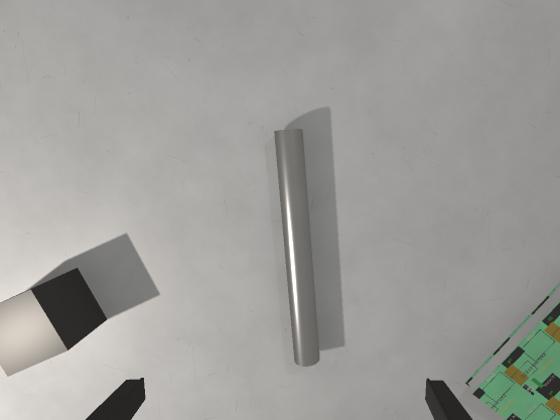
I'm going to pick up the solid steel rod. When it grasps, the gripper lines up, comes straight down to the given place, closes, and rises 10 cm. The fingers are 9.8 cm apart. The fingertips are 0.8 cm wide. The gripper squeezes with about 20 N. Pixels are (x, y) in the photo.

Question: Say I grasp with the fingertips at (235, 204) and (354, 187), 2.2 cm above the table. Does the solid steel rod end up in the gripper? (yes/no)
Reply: no
